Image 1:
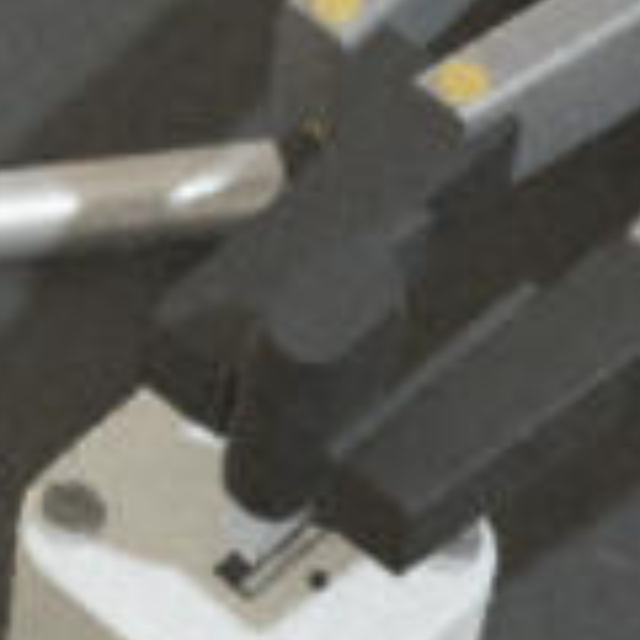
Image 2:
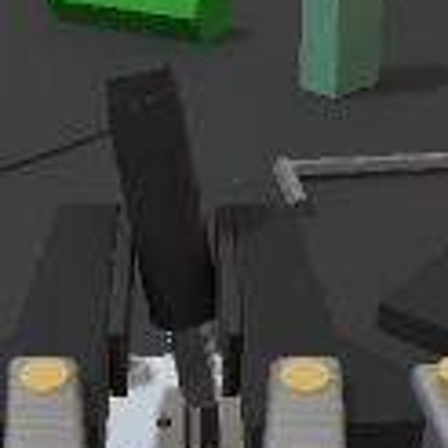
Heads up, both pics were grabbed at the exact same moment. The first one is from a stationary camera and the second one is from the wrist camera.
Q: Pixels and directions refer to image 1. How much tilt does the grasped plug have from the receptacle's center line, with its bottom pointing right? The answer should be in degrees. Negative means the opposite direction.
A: -2

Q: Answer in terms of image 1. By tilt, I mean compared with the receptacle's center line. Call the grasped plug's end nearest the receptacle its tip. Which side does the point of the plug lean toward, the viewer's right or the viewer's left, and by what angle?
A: The viewer's left, 2°

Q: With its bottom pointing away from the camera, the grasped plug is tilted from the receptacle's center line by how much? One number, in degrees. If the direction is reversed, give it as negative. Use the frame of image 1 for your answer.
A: 12

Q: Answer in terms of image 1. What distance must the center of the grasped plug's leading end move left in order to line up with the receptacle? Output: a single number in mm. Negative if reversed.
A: 0.0

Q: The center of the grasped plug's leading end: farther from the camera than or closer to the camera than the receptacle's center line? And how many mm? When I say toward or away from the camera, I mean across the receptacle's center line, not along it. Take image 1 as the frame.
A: 0.0 mm
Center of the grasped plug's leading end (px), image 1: (281, 506)
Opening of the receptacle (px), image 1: (275, 547)
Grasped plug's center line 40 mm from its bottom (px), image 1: (329, 319)
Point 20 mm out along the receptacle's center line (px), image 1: (296, 417)
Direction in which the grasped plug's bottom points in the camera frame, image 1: [-0.05, 0.48, 0.88]
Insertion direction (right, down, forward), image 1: [-0.05, 0.65, 0.76]
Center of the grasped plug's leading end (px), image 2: (201, 386)
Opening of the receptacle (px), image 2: (201, 422)
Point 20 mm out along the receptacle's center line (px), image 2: (198, 301)
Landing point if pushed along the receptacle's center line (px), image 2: (201, 422)
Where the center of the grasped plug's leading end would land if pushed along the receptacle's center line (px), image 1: (275, 547)
